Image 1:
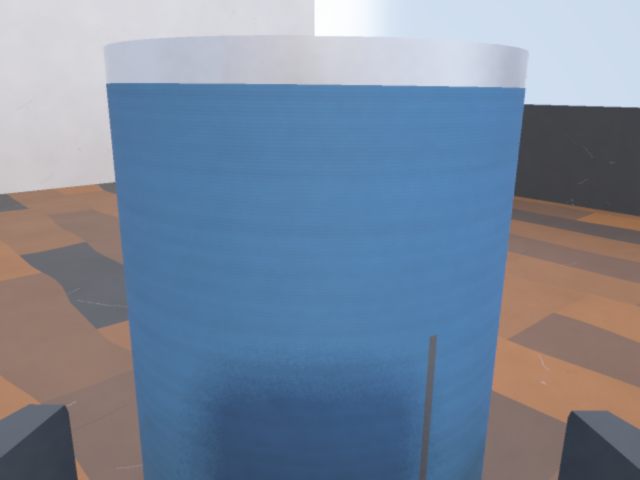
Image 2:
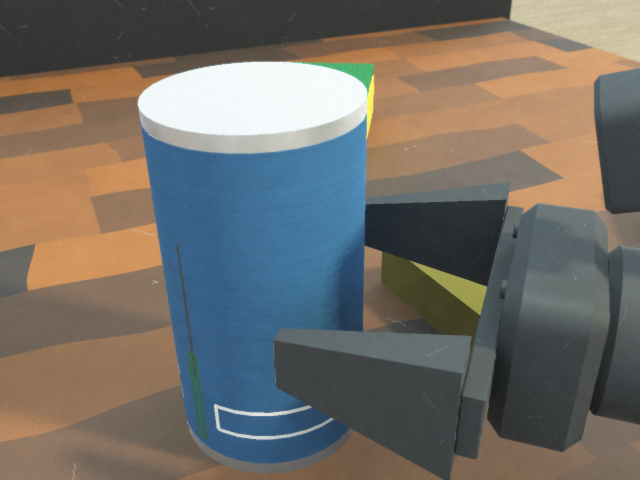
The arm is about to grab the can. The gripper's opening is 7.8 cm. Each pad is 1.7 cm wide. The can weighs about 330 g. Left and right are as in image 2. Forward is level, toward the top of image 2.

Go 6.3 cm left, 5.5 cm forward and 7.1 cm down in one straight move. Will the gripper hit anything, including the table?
Yes
